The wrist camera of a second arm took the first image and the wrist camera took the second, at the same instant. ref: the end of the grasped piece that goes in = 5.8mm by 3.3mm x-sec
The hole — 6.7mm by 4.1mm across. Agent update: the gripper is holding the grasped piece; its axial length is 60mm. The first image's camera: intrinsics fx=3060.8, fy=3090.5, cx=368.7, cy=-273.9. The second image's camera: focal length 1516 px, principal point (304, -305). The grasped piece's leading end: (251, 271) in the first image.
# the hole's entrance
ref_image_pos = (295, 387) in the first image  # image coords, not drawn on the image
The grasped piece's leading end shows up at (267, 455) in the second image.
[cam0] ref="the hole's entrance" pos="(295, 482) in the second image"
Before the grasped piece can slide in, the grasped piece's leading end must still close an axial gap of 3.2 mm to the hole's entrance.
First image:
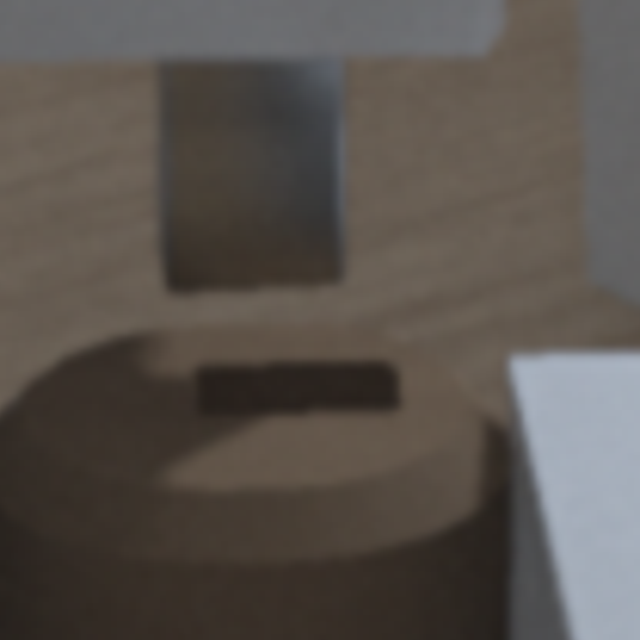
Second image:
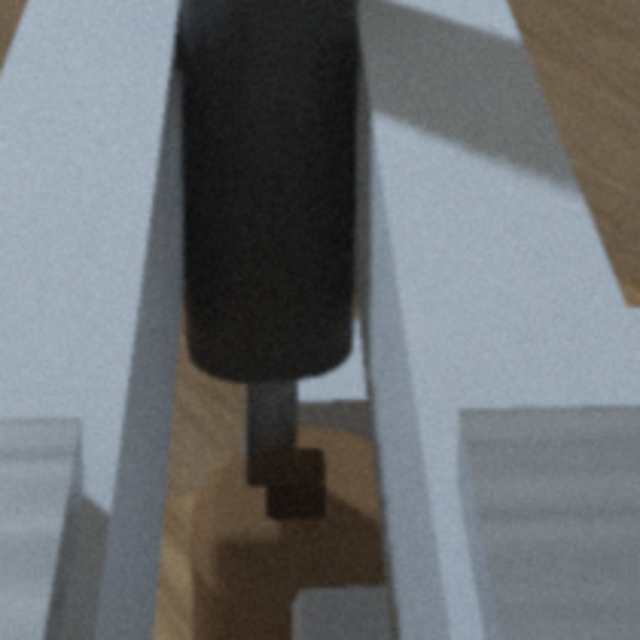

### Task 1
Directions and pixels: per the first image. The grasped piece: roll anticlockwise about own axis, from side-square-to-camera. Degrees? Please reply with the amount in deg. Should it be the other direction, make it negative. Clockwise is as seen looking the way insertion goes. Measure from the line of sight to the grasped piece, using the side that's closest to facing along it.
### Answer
5

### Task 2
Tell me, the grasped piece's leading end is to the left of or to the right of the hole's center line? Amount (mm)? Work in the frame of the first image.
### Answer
1 mm left

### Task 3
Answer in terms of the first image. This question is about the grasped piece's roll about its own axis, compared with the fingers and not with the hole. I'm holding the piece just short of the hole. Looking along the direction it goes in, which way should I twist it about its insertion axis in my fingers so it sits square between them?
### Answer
Clockwise

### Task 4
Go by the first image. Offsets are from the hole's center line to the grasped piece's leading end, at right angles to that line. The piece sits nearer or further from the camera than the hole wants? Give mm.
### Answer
Further, 2 mm.

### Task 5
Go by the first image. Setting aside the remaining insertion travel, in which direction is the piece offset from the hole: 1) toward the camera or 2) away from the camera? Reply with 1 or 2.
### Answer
2

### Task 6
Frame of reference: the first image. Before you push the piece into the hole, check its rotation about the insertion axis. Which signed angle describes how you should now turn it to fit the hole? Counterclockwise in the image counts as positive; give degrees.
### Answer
-5°
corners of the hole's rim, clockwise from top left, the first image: (192, 363), (396, 359), (403, 413), (190, 416)
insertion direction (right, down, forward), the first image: [0.00, 0.98, 0.20]
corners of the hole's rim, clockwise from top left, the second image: (264, 448), (324, 447), (328, 519), (264, 520)
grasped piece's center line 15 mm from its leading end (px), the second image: (268, 245)
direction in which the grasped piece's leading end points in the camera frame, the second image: [-0.01, 0.98, 0.20]
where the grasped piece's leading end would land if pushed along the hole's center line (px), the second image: (268, 498)
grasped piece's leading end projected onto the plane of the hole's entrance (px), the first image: (252, 365)
